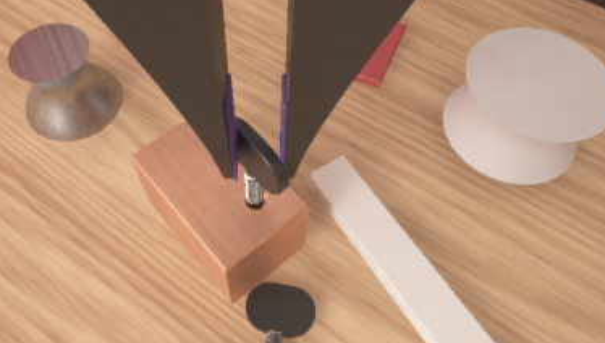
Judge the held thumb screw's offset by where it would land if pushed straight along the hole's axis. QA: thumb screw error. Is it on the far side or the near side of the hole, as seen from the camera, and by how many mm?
Near side, 2 mm
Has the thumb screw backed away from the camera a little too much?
No
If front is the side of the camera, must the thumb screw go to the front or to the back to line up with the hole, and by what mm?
To the back, 2 mm.
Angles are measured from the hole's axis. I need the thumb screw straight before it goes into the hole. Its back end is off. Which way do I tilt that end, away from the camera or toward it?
Away from the camera.
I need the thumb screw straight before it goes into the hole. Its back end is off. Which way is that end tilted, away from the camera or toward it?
Toward the camera.
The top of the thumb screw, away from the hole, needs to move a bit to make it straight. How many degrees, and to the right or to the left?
2° to the left
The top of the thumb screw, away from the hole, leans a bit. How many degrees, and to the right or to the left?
2° to the right
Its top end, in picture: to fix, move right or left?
left
